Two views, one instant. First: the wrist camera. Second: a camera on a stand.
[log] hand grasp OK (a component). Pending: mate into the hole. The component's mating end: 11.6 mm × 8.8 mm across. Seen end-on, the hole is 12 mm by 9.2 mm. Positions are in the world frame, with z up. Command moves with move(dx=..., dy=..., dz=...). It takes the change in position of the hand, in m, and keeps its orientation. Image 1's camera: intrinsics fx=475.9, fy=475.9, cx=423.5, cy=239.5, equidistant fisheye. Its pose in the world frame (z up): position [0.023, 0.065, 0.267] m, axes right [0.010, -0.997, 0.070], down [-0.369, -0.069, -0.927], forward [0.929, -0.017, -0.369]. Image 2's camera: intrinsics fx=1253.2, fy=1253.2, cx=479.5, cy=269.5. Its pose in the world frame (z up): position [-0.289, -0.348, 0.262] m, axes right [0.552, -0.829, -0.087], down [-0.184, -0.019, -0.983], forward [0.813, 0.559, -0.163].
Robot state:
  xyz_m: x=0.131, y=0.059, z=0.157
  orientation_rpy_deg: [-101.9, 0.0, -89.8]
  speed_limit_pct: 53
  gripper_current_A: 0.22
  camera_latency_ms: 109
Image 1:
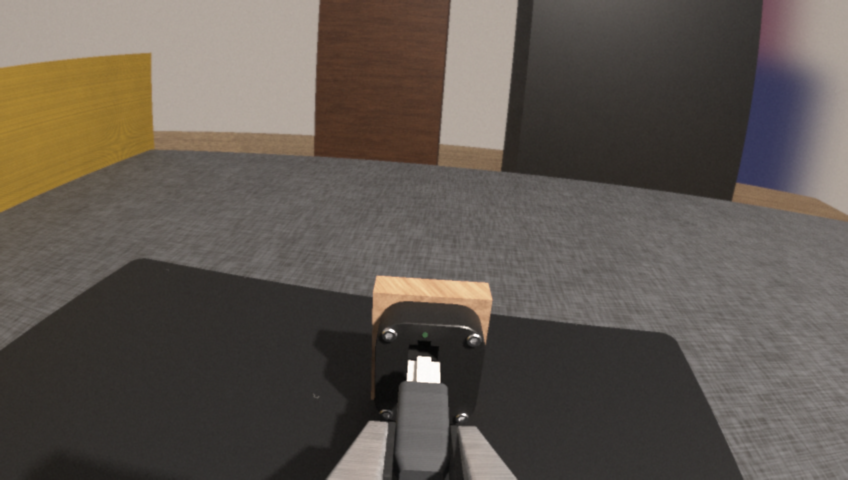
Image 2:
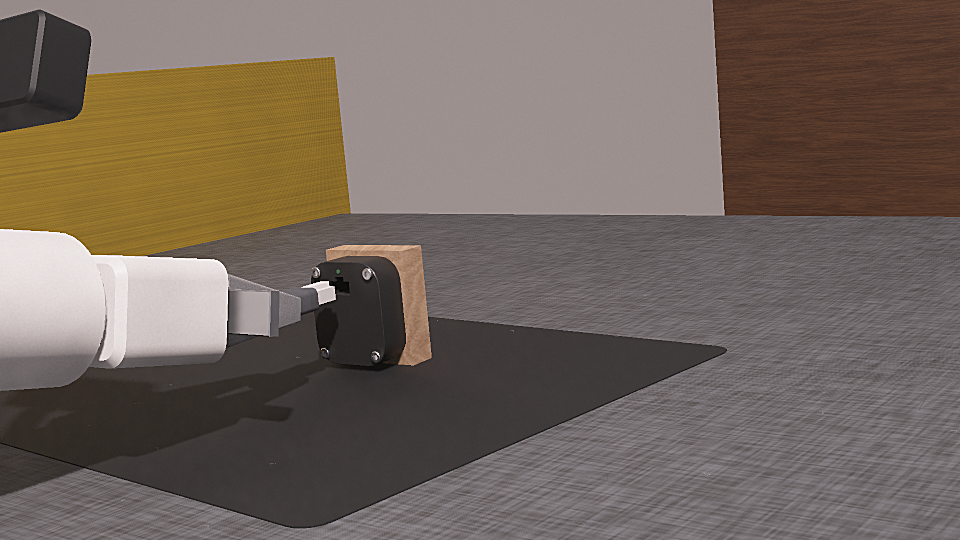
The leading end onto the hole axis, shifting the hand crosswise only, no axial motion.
move(dx=0.000, dy=0.000, dz=0.000)

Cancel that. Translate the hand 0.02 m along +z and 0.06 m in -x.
move(dx=-0.060, dy=0.000, dz=0.020)
